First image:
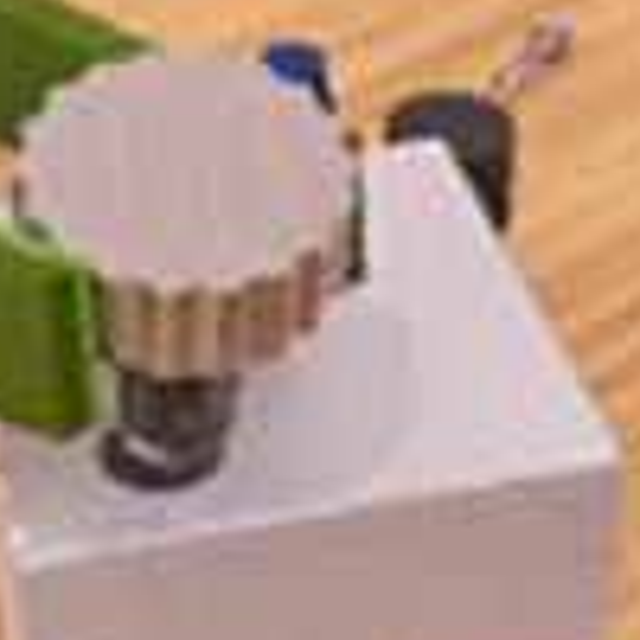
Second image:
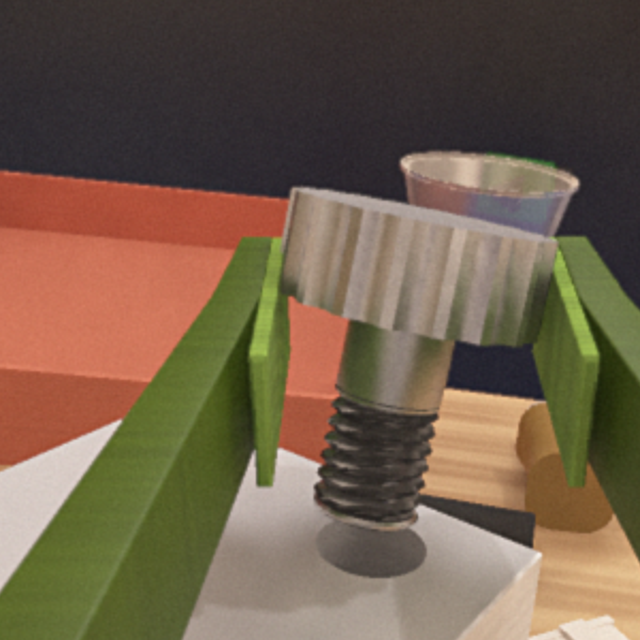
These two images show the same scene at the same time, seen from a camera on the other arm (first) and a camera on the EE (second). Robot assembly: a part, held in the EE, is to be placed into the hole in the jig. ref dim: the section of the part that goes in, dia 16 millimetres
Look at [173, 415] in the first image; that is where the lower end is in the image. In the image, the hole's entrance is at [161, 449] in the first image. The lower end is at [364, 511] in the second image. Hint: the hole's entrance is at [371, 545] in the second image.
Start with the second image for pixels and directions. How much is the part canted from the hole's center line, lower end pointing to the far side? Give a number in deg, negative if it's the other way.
-11
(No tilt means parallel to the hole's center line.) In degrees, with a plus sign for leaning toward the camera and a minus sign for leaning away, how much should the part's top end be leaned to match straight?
+11°
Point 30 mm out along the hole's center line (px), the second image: [392, 355]
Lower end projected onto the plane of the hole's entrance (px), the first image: [174, 446]
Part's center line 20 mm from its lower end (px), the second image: [391, 379]
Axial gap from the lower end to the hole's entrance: 5 mm
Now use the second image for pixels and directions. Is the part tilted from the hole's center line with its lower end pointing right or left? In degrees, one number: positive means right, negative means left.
-5
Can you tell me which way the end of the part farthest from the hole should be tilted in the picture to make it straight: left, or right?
Left
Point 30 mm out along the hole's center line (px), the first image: [155, 255]
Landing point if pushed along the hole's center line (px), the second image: [360, 541]
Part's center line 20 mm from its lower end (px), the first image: [179, 308]
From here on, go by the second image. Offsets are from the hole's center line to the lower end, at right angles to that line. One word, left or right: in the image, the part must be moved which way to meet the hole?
right
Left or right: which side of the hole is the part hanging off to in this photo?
left
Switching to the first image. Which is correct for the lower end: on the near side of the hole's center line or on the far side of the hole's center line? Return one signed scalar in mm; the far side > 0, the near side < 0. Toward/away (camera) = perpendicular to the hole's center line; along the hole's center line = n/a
0
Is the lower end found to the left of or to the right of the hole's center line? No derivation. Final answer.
Right
